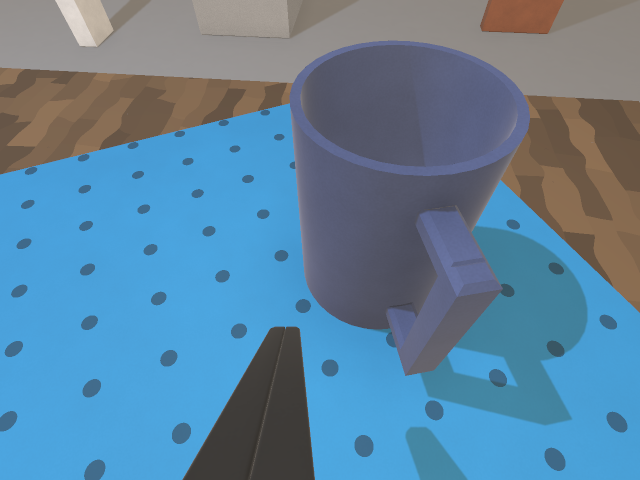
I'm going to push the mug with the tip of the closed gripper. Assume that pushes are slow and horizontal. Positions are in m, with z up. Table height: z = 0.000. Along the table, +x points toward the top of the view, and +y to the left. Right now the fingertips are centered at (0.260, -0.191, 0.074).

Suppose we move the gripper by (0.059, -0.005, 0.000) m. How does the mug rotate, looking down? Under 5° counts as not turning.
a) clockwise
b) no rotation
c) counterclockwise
a
